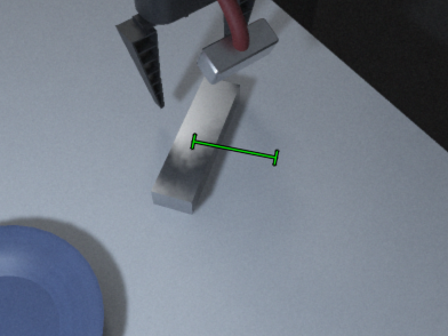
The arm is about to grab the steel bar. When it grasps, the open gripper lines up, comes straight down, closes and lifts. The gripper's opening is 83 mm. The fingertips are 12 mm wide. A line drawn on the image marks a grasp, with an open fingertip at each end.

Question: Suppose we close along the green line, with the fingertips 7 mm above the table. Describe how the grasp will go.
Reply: A finger hits the steel bar on the way in.
